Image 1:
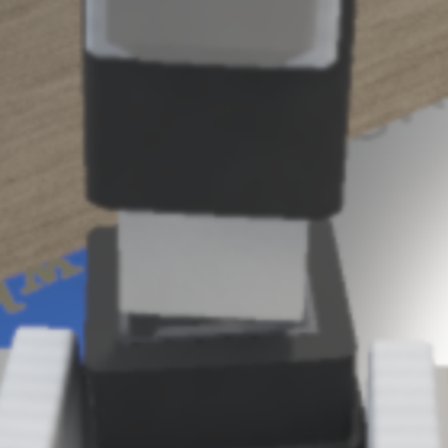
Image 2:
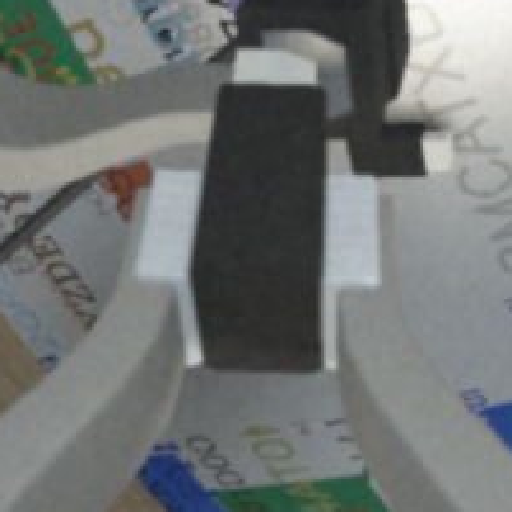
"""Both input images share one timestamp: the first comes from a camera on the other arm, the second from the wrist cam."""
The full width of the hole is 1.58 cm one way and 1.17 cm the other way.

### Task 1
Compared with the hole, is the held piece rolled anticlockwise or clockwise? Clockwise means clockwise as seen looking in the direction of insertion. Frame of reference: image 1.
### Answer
clockwise
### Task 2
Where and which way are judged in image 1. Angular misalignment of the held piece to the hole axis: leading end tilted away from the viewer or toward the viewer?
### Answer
toward
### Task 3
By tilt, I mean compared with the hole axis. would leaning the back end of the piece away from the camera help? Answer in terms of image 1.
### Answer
no
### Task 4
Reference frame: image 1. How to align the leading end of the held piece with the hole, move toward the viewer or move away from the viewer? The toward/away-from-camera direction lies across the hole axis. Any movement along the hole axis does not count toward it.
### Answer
away
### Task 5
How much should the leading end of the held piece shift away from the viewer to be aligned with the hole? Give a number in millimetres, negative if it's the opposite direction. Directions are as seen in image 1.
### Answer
3
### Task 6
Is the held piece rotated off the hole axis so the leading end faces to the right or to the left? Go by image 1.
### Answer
left
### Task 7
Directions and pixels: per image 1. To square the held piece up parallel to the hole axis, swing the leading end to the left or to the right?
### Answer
right
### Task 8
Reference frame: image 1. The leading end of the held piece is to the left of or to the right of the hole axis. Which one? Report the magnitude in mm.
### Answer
0 mm
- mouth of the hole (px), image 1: (215,288)
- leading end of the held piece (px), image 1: (215,284)
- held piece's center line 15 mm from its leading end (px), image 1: (218,127)
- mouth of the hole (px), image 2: (307,77)
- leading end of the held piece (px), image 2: (278,90)
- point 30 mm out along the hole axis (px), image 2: (254,217)
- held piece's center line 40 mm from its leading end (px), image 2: (259,310)
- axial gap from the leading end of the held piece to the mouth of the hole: 4 mm
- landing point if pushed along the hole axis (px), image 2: (284,75)
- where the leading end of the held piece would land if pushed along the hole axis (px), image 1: (216,315)
